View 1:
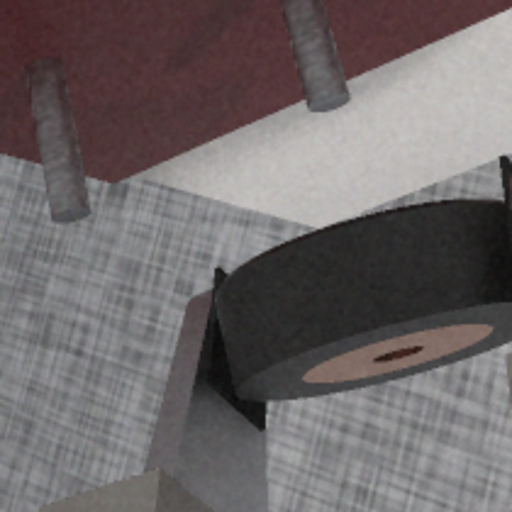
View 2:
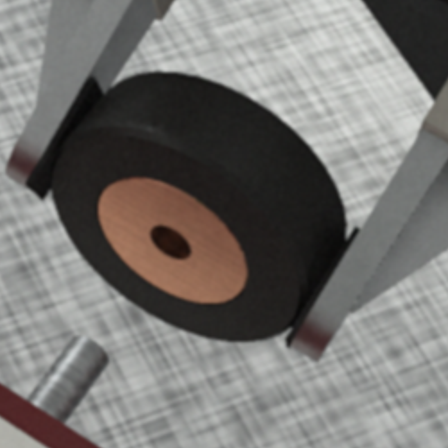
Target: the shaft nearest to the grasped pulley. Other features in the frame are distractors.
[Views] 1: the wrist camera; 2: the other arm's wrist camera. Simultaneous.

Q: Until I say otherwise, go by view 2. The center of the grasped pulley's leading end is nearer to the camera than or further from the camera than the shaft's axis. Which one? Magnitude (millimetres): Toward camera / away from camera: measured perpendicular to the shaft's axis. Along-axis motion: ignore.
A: 0.0 mm
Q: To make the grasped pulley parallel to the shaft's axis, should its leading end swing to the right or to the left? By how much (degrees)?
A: 0°
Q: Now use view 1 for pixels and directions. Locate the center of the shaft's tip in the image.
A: (329, 103)
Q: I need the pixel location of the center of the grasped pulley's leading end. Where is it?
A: (371, 256)
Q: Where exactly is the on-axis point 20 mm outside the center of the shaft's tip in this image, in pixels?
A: (369, 250)
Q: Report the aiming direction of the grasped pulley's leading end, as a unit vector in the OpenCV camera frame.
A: [-0.23, -0.89, 0.38]
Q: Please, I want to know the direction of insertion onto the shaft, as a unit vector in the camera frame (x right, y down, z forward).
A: [-0.23, -0.89, 0.38]
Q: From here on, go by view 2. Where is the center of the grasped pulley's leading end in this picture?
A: (170, 242)
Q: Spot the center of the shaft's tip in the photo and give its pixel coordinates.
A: (90, 351)
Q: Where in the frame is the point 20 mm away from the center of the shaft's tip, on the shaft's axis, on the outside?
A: (167, 246)
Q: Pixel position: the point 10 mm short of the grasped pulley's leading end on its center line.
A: (206, 194)
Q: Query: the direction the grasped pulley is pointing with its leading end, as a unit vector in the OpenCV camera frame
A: [-0.57, 0.67, -0.47]
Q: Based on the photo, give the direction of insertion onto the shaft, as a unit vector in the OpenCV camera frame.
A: [-0.57, 0.67, -0.47]
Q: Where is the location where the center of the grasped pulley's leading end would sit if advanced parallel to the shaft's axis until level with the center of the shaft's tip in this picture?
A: (90, 351)
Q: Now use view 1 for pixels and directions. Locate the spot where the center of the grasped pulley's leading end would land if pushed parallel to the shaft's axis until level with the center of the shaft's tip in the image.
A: (329, 103)
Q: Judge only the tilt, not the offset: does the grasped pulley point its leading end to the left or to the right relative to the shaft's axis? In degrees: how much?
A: 0°
